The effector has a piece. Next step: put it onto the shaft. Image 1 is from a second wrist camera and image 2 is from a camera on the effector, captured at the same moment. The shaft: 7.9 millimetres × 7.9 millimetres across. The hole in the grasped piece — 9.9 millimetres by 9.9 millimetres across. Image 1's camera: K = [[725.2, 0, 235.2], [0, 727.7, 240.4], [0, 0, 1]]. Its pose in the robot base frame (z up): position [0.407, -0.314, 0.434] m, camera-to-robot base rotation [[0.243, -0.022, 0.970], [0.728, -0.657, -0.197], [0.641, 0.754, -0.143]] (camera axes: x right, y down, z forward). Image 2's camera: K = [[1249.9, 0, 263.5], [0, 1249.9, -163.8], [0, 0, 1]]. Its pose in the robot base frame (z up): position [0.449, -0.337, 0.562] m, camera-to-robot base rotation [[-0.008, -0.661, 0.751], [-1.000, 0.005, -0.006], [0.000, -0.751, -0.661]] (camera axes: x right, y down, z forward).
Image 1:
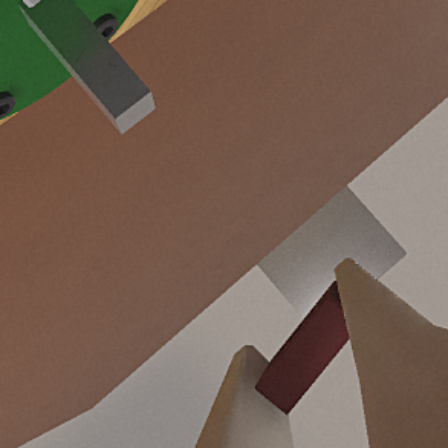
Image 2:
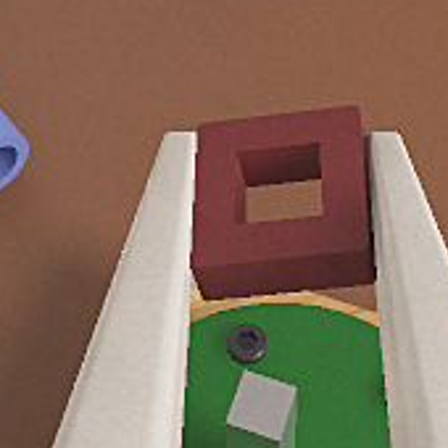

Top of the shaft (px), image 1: [136, 113]
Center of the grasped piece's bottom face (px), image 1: [296, 330]
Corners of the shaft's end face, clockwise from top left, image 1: [115, 119], [151, 91], [155, 108], [121, 134]
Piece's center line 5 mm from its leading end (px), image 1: [320, 349]
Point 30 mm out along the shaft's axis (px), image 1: [244, 241]
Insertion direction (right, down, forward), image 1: [-0.64, -0.75, 0.14]
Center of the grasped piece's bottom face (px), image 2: [288, 218]
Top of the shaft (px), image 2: [261, 404]
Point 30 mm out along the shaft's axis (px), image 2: [261, 295]
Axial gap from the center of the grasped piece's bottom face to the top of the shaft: 47 mm
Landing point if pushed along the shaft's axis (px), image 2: [283, 403]
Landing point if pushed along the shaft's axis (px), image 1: [124, 125]
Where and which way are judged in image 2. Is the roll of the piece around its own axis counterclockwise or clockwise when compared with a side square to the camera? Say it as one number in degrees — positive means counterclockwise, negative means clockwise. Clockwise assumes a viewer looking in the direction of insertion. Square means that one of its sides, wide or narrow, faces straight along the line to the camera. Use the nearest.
-13.0
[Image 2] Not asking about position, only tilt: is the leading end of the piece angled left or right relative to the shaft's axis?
Right
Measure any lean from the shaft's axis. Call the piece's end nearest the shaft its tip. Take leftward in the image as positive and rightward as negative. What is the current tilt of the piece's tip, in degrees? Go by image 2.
-10.7°
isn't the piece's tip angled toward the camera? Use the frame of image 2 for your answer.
yes
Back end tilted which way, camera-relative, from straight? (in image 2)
Away from the camera.
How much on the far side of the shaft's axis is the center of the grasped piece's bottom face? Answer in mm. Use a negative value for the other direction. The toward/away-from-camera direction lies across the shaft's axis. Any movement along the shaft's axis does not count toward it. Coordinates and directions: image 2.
0
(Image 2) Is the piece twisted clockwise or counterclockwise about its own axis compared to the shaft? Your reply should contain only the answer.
Counterclockwise
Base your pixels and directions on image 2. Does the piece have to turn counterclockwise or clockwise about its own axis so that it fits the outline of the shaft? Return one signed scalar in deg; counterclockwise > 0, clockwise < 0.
-18.9
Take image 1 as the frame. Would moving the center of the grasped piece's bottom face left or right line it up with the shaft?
Right
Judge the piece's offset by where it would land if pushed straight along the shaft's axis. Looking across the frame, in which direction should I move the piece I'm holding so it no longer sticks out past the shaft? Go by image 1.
To the right.
